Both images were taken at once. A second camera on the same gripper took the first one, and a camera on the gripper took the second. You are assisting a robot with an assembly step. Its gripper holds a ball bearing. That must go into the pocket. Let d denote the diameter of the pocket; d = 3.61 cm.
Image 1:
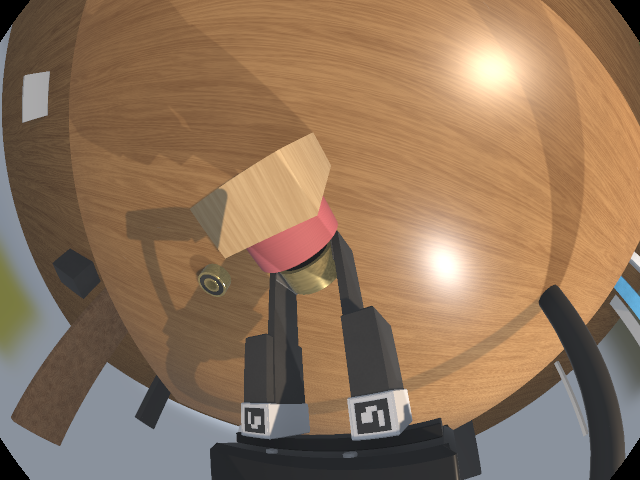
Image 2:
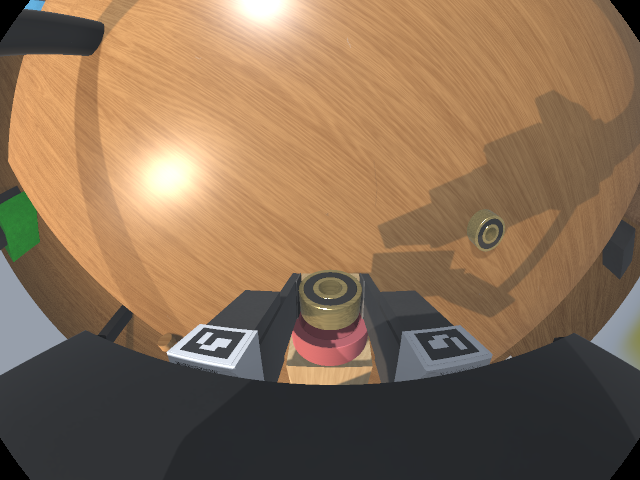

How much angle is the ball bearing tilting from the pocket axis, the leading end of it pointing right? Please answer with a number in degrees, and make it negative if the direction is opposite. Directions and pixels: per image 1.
0
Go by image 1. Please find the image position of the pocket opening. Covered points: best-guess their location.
(297, 242)
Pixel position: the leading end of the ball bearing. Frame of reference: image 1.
(303, 253)
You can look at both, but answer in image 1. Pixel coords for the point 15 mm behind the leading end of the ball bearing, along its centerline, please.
(316, 272)
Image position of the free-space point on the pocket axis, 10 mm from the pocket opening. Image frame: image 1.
(306, 256)
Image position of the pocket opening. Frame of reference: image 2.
(329, 316)
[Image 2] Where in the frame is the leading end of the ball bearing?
(330, 308)
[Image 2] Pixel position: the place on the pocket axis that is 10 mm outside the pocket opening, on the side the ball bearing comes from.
(330, 304)
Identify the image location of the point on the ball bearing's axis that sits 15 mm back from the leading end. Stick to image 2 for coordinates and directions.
(330, 288)
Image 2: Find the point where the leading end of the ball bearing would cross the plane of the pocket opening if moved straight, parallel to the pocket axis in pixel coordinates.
(330, 316)
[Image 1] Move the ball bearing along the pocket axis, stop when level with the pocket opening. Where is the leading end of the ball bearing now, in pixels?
(297, 243)
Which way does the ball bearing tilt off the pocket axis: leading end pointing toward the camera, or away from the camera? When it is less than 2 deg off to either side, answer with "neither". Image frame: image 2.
neither
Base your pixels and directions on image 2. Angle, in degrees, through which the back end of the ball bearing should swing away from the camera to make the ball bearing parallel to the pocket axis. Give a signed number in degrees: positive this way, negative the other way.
0
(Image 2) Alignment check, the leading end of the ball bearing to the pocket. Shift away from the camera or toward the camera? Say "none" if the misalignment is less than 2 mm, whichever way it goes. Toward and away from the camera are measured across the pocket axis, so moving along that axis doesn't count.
none
